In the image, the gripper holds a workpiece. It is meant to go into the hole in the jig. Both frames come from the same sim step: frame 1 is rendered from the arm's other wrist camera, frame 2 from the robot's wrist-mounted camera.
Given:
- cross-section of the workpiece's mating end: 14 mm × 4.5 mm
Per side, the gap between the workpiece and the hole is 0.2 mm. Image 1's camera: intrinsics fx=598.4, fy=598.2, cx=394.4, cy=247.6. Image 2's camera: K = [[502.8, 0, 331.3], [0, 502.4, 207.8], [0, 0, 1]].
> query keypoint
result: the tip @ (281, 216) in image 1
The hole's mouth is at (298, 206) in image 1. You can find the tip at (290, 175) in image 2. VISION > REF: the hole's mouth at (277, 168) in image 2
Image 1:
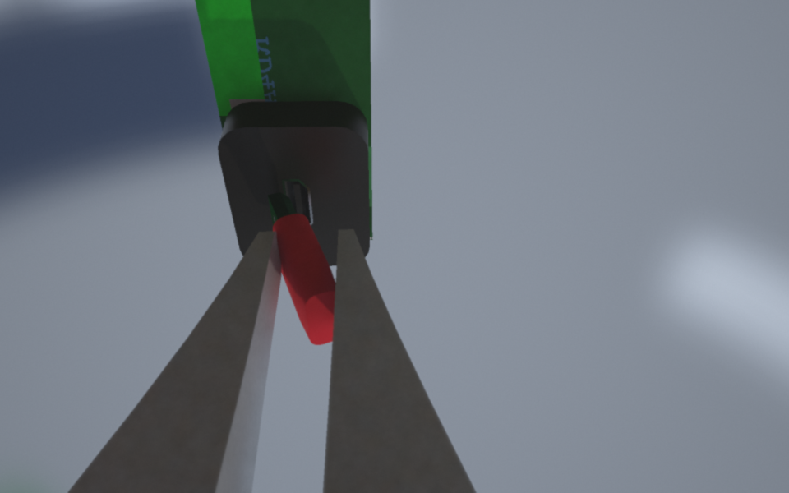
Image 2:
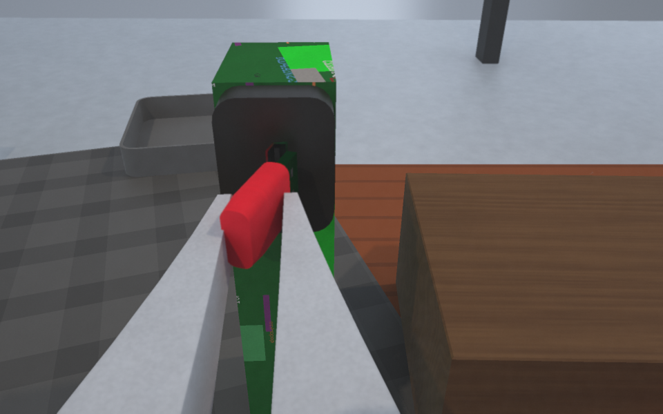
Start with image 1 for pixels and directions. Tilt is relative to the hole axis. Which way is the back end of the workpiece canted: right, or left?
It's canted right.
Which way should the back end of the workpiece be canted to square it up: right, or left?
It should be canted left.
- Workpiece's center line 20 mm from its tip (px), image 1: (307, 277)
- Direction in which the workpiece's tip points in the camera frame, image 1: [-0.38, -0.64, 0.66]
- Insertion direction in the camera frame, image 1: [-0.05, -0.70, 0.72]
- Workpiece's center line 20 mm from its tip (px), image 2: (258, 213)
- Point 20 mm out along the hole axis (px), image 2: (273, 206)
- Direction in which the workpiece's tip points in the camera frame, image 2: [0.29, -0.50, 0.82]
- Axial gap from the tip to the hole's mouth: 3.7 mm
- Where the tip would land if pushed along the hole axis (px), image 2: (290, 168)
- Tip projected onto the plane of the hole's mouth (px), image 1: (283, 205)
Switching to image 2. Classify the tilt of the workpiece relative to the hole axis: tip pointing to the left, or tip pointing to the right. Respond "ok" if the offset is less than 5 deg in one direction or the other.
Right
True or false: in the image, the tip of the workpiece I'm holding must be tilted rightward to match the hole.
False
